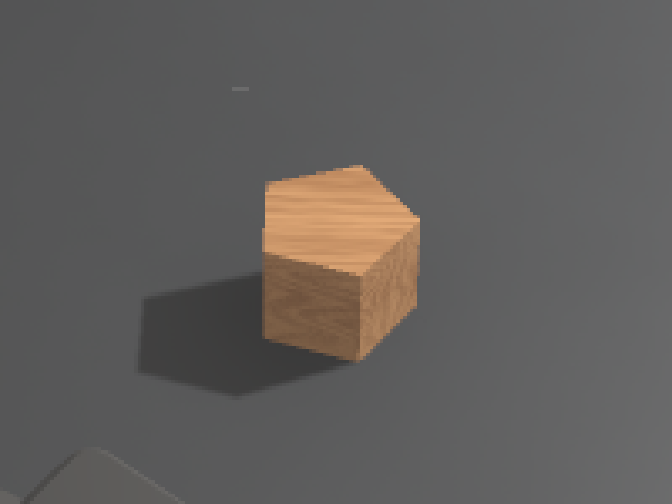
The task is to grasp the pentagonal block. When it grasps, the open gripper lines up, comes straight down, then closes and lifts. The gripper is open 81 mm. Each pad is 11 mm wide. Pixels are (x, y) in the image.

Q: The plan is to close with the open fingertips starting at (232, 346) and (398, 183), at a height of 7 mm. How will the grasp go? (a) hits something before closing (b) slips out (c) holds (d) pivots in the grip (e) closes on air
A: c
